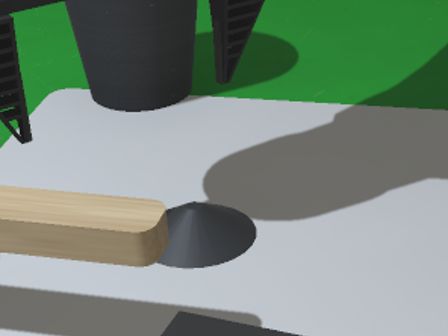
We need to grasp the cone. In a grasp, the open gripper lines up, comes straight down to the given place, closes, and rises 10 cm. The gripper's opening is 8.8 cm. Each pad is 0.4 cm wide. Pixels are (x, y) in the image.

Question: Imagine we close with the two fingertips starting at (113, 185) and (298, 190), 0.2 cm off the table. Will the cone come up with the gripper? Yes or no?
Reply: No
